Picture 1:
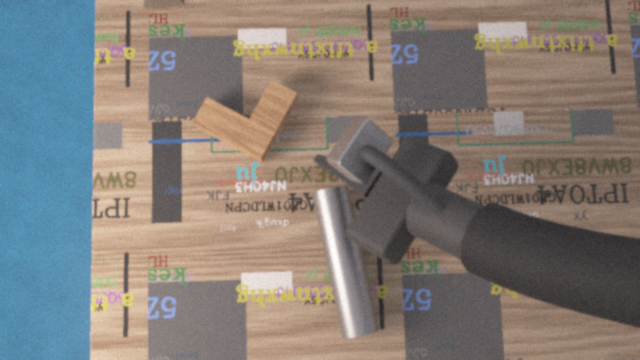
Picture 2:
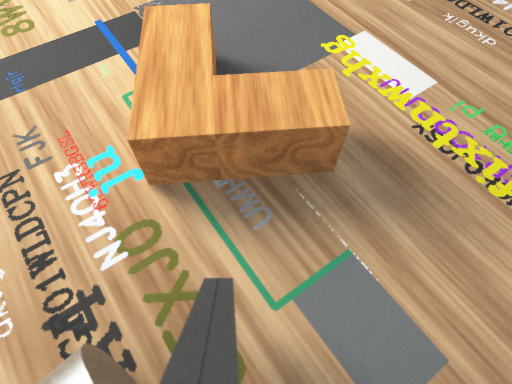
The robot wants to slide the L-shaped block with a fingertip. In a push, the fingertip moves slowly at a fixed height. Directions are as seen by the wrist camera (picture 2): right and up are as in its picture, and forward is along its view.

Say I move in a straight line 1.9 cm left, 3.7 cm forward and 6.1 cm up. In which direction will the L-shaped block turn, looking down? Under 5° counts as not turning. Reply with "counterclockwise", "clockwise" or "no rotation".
clockwise

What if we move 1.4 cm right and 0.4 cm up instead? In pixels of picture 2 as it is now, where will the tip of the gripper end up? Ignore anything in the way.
(265, 273)

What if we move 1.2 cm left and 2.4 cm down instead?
(179, 367)
